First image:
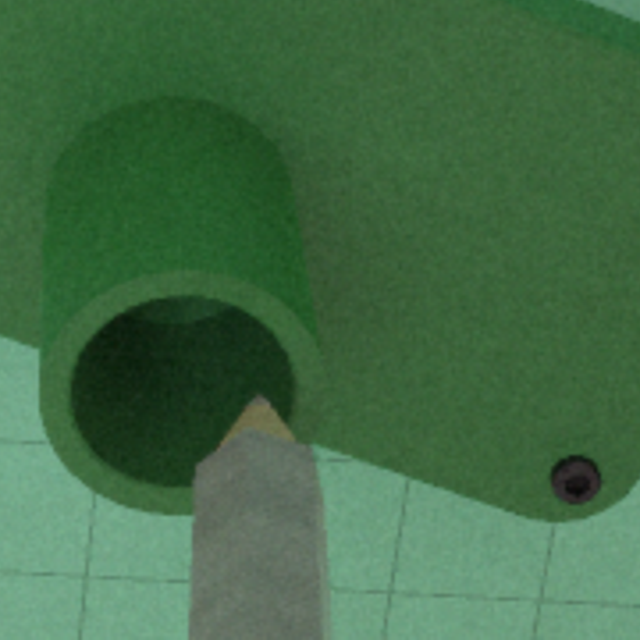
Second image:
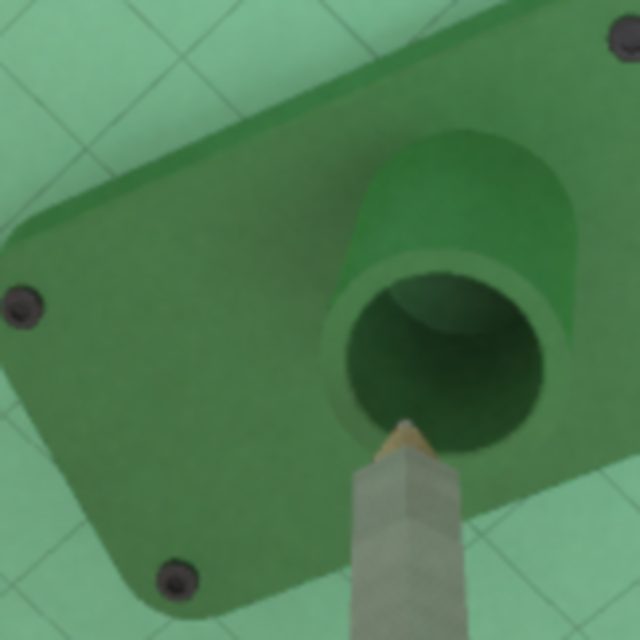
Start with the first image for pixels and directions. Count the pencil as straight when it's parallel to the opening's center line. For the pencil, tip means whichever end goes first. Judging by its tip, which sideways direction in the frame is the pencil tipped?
Right
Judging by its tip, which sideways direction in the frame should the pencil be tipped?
Left
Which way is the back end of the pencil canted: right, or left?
It's canted left.
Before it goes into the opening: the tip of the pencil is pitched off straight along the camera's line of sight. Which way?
Away from the lens
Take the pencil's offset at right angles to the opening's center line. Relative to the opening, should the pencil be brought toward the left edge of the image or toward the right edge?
It should be brought toward the left edge.
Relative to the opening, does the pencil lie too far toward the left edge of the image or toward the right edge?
It lies too far toward the right edge.
